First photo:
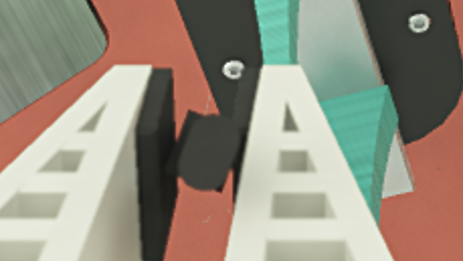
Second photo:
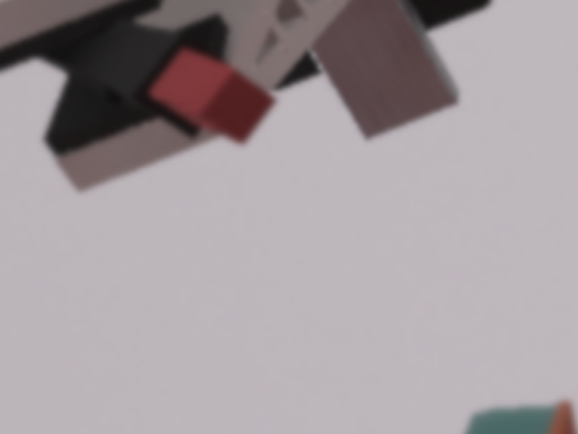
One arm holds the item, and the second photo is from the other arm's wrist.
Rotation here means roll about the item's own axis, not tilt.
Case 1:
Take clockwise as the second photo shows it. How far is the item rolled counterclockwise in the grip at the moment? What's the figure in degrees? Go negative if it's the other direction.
20

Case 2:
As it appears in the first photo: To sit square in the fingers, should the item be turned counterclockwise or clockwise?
Counterclockwise

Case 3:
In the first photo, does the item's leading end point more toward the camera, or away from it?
Away
